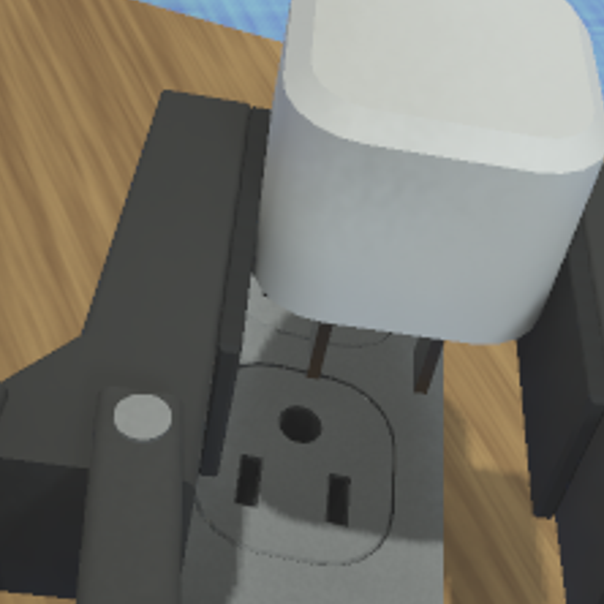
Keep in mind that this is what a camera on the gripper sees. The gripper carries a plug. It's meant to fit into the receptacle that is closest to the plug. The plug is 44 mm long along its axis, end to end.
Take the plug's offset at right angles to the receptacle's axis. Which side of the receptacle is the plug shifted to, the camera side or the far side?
The camera side, 3 mm.
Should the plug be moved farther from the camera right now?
Yes
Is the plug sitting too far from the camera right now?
No
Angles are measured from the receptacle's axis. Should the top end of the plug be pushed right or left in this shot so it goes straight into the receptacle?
Right.
